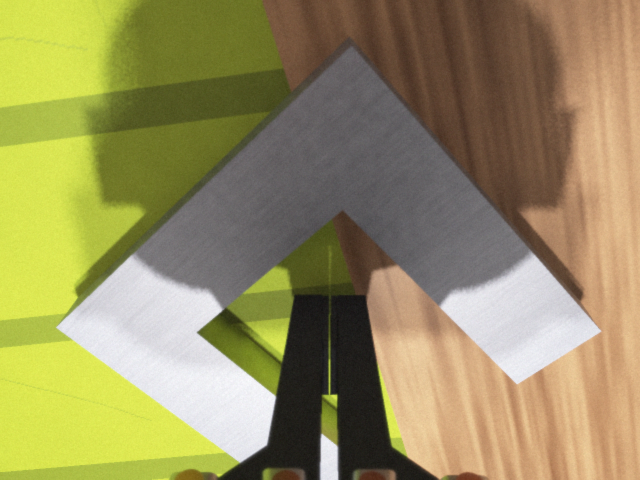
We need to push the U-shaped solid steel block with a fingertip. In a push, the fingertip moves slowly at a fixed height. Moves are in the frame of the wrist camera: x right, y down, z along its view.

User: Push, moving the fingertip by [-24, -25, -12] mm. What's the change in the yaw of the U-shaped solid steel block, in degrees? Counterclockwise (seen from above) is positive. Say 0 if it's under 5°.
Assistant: 0

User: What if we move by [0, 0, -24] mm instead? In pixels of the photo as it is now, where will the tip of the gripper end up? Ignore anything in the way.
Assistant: [331, 335]

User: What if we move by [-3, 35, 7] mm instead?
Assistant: [316, 446]
